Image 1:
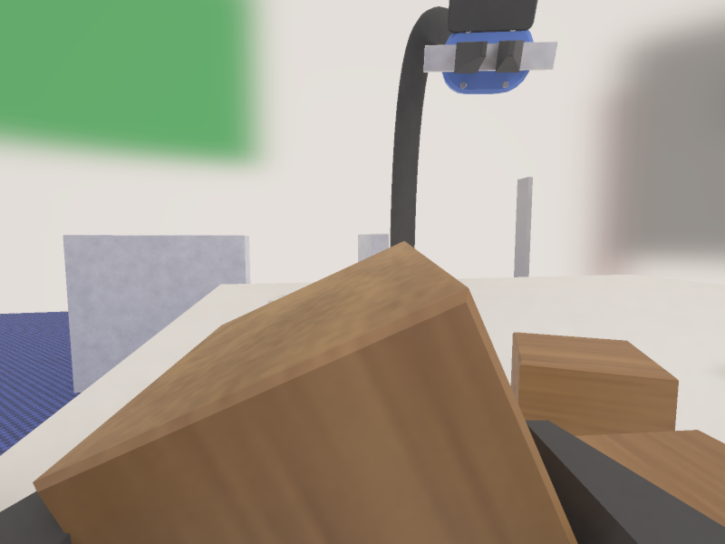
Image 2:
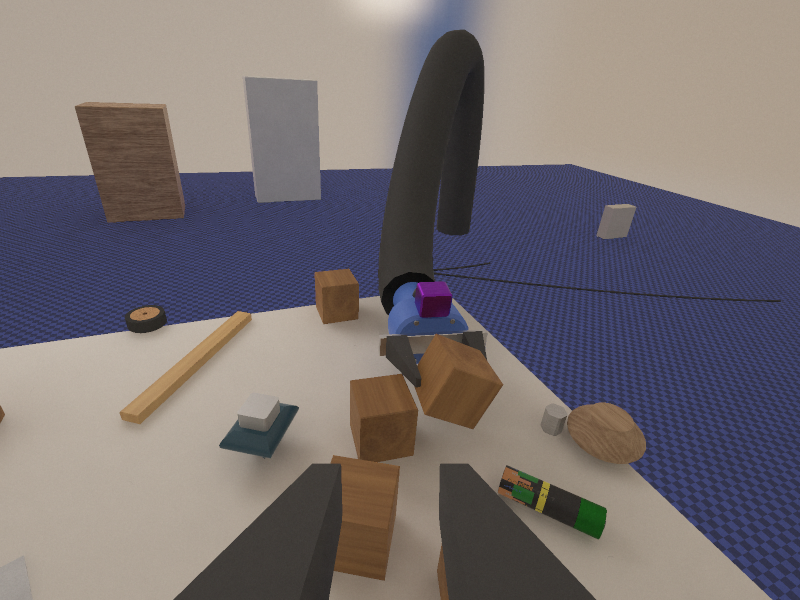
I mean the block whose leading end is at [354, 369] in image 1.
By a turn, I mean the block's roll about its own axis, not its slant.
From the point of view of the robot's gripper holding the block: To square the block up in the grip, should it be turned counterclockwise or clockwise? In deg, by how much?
clockwise, 25 deg
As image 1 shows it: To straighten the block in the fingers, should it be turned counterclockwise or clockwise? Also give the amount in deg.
clockwise, 25 deg
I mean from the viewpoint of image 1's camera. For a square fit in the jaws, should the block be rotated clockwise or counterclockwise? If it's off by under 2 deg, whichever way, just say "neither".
clockwise
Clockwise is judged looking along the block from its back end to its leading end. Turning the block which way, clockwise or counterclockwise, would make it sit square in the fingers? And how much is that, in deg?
clockwise, 25 deg
